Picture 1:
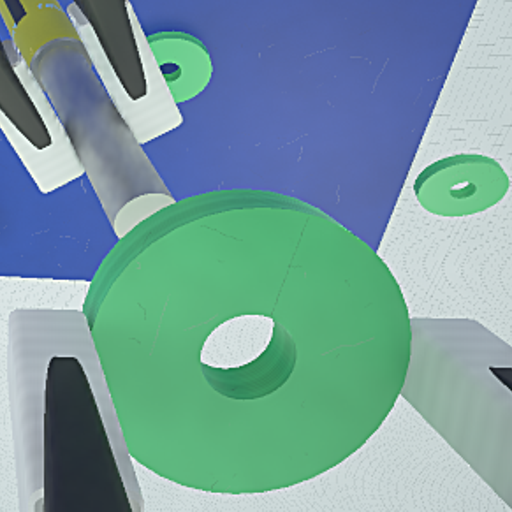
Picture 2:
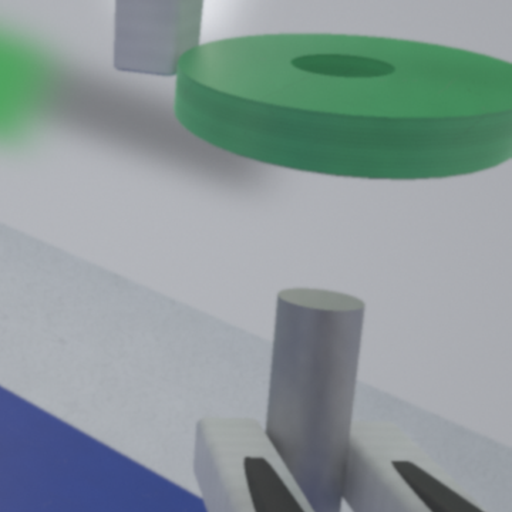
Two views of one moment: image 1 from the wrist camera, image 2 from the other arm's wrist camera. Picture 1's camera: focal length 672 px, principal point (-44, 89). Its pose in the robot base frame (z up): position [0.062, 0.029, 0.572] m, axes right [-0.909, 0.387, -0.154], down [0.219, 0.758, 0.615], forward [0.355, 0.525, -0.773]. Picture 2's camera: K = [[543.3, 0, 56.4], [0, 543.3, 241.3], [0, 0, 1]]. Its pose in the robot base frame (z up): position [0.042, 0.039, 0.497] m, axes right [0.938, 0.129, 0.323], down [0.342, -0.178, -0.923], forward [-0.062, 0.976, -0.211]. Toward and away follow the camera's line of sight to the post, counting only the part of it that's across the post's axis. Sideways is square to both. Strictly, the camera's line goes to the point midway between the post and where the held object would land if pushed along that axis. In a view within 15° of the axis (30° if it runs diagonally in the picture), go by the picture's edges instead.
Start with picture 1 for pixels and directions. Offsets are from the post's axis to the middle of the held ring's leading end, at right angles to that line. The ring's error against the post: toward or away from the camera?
Toward

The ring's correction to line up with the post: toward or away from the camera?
Away

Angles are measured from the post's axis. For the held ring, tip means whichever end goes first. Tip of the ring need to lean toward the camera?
Yes

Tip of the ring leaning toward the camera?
No
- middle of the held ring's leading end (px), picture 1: (228, 328)
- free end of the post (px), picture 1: (146, 219)
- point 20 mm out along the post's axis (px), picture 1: (193, 302)
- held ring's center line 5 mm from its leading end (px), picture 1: (241, 348)
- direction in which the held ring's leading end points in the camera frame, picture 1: [0.02, -0.21, 0.98]
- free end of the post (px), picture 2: (320, 298)
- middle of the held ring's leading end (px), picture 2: (329, 115)
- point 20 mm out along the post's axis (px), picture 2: (333, 172)
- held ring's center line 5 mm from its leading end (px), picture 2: (337, 81)
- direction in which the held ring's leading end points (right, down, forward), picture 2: [0.03, 0.85, 0.52]
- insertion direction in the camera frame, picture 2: [-0.01, 0.98, 0.18]
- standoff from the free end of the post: 28 mm
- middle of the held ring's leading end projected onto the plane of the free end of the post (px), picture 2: (310, 303)
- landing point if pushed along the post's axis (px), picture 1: (154, 204)
